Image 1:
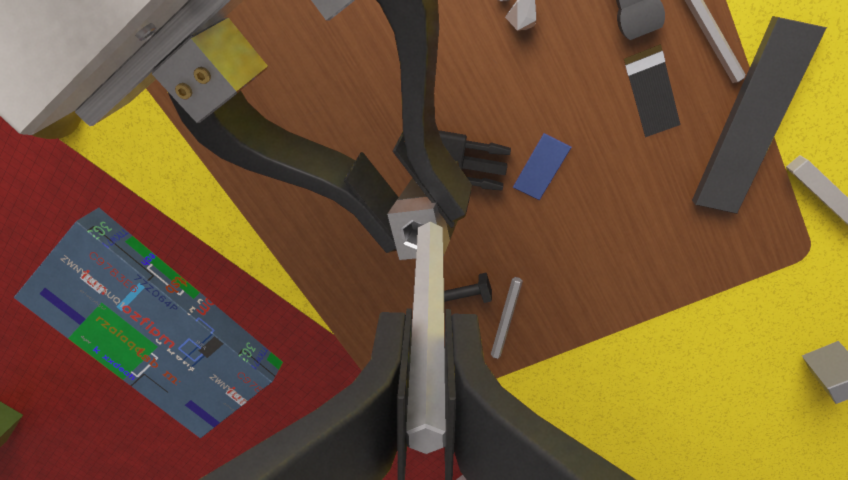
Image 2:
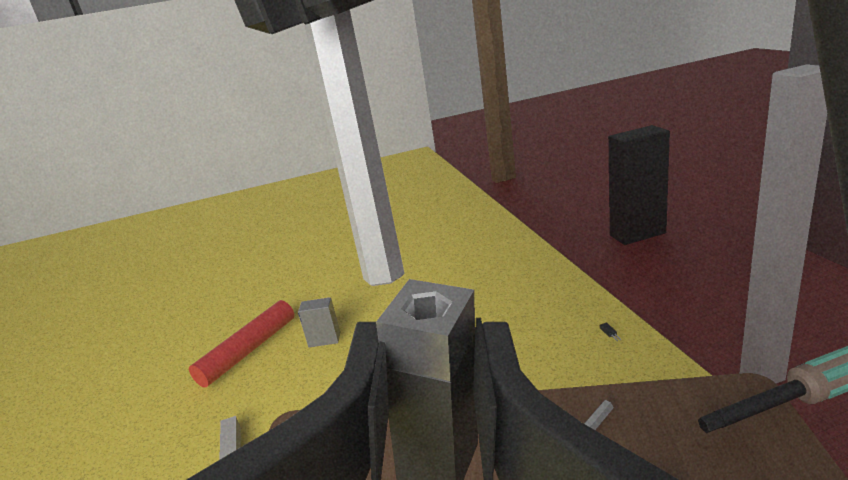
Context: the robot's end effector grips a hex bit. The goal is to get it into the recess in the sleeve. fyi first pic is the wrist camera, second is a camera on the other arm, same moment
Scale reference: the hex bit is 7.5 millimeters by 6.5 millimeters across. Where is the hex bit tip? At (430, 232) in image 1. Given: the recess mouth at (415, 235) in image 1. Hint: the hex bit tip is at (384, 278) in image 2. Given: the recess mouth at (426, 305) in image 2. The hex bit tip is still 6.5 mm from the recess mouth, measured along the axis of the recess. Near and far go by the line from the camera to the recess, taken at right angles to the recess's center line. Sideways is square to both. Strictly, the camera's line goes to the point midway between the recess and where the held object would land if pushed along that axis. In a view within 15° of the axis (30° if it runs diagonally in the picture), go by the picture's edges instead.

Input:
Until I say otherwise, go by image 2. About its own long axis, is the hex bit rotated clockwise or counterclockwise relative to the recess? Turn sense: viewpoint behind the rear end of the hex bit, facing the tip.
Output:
Clockwise
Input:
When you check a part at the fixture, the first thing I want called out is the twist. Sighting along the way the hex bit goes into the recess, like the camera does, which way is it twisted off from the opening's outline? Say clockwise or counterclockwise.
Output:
clockwise
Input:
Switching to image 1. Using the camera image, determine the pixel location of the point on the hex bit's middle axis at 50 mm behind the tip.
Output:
(427, 365)
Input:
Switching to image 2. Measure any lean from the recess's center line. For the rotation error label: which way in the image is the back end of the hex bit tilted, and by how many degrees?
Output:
Left, 6°
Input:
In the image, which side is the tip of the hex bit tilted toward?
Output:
Right
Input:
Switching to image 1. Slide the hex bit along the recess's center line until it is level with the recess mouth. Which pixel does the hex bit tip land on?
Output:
(435, 222)
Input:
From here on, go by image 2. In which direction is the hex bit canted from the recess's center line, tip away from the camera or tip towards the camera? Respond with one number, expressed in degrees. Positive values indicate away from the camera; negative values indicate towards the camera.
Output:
-11
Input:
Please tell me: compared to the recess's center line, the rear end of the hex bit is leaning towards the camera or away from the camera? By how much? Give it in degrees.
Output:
Away, 11°
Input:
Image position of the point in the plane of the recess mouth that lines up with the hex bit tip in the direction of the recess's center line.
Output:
(387, 308)
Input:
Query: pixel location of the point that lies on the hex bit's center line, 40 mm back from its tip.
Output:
(332, 42)
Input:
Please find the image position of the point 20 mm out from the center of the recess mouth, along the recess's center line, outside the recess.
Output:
(419, 205)
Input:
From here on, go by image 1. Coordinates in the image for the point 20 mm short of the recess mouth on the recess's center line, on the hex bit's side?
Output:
(397, 269)
